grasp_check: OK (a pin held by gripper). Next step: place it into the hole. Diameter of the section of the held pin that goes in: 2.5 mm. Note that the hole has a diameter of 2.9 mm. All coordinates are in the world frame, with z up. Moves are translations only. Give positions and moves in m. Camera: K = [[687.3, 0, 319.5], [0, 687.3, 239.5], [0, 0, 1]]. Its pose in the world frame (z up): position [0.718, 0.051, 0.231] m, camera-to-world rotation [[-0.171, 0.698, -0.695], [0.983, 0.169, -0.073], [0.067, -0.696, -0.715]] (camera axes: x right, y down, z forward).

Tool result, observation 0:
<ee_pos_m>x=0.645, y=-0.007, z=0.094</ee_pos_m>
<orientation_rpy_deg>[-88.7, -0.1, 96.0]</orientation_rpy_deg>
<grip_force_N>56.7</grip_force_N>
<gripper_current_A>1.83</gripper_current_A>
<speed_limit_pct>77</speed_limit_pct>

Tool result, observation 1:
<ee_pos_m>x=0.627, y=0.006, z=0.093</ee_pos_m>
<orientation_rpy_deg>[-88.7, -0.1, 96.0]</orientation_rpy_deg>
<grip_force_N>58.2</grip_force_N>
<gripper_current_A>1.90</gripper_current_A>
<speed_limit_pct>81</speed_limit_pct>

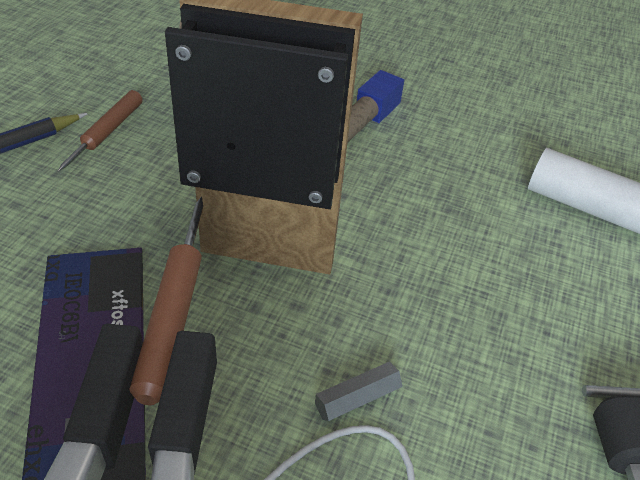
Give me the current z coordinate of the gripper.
0.093
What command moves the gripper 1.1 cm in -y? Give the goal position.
x=0.627, y=-0.005, z=0.093
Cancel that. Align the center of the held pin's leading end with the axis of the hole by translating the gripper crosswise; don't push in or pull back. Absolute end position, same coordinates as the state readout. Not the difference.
x=0.627, y=0.007, z=0.090
